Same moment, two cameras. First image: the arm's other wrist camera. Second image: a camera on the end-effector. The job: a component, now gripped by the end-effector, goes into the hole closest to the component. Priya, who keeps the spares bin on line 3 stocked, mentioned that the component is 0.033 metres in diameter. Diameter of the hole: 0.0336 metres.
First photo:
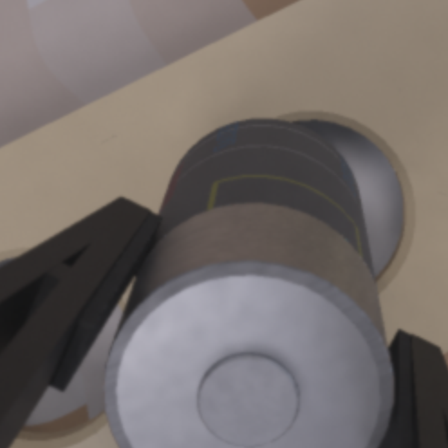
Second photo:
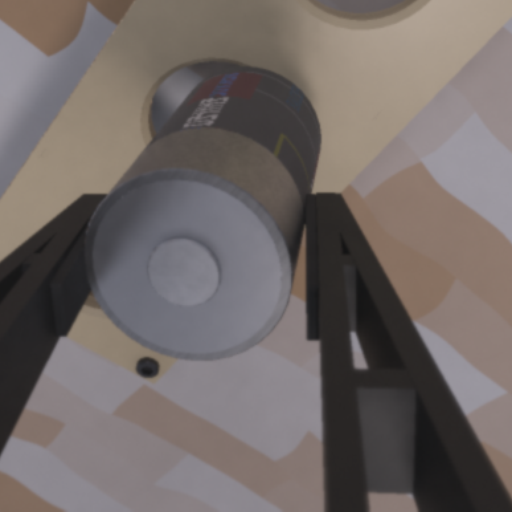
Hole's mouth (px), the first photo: [310, 215]
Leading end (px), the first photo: [263, 212]
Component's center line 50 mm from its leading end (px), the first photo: [252, 351]
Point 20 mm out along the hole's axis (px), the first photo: [313, 232]
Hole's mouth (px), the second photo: [217, 128]
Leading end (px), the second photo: [248, 136]
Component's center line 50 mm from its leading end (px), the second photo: [200, 237]
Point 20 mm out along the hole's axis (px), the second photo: [208, 175]
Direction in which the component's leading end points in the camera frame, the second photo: [0.18, -0.31, 0.94]
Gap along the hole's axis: 8 mm
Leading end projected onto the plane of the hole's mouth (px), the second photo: [250, 120]
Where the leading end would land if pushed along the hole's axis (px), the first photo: [264, 207]

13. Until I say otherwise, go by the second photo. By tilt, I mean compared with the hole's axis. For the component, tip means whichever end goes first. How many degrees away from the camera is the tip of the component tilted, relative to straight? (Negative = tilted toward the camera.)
10°

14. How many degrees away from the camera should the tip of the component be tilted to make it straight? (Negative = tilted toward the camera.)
-10°

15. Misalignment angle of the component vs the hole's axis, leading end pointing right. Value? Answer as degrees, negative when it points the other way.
7

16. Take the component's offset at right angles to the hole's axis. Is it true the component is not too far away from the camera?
Yes

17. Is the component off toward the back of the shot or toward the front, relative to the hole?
Toward the front
